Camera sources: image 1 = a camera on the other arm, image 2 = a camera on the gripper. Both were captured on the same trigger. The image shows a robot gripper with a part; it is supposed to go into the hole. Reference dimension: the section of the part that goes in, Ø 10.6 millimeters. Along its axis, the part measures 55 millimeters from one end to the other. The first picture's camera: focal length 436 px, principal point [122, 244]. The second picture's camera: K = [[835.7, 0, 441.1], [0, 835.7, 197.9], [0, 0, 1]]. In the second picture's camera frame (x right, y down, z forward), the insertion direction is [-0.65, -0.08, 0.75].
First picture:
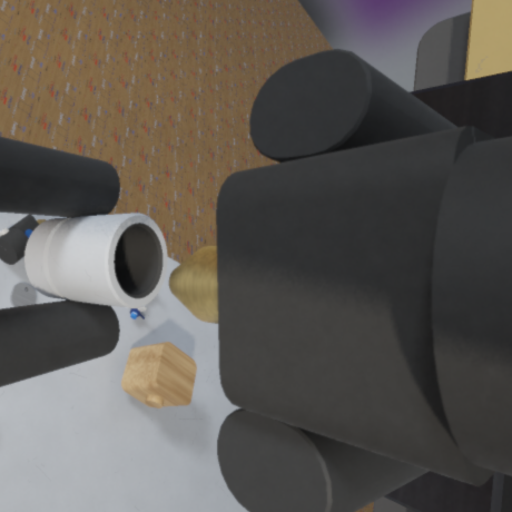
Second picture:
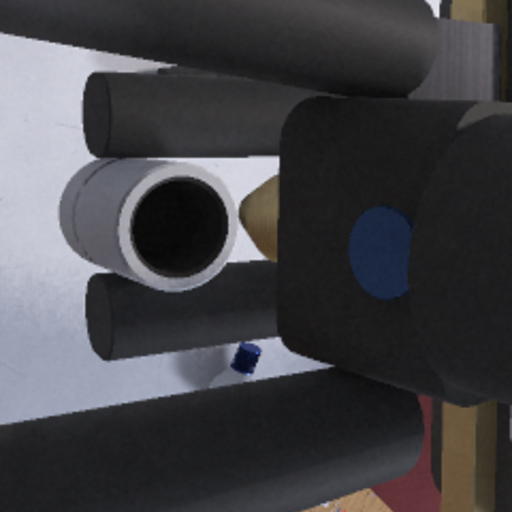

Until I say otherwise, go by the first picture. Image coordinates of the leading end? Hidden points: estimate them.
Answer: [179, 282]

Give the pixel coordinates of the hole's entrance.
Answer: [140, 260]

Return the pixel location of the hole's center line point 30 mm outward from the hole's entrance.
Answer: [318, 266]

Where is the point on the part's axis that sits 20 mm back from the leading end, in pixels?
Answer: [304, 289]

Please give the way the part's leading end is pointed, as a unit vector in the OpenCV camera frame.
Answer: [-0.60, 0.03, 0.80]

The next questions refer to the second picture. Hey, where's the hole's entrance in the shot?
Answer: [181, 227]

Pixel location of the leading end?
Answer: [253, 211]

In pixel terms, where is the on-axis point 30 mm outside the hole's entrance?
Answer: [304, 258]

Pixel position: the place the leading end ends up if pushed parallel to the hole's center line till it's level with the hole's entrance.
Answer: [211, 203]

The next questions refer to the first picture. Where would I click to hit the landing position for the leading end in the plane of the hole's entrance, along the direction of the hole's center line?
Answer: [123, 278]

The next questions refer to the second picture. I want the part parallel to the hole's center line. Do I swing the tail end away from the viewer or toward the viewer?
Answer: toward

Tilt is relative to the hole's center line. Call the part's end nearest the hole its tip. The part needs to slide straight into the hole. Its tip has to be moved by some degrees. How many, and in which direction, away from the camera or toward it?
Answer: 10.2 degrees, away from the camera.

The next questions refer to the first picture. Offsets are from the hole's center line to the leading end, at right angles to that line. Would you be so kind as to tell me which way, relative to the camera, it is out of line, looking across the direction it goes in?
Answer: Toward the camera

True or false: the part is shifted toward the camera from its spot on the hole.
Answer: True
